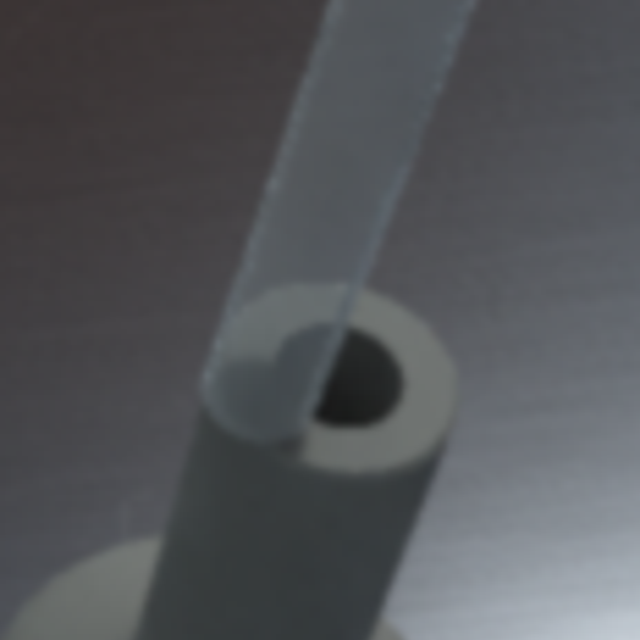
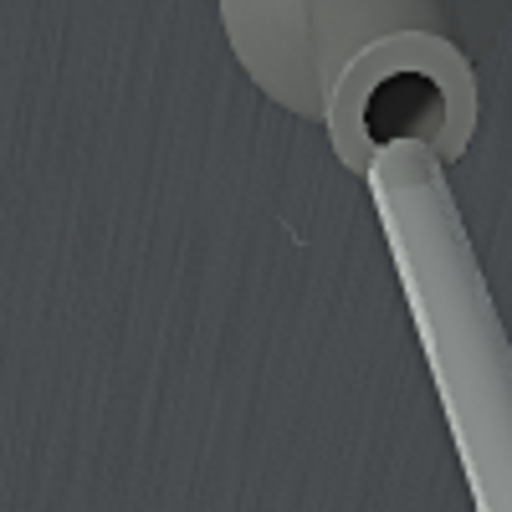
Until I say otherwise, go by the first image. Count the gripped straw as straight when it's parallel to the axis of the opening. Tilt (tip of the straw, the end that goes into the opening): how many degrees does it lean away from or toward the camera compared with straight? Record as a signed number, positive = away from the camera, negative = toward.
2°

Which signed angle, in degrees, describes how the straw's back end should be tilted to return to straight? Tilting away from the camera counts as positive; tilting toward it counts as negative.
+2°

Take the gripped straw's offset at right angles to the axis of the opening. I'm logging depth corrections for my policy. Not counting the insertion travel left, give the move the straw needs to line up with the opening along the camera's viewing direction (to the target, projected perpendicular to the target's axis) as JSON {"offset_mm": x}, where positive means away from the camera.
{"offset_mm": 3.2}

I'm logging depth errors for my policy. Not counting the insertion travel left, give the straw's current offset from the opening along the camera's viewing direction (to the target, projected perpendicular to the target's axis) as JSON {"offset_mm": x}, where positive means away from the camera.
{"offset_mm": -3.2}

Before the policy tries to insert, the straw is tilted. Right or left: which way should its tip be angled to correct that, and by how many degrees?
Right, 2 degrees

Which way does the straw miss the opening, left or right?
left
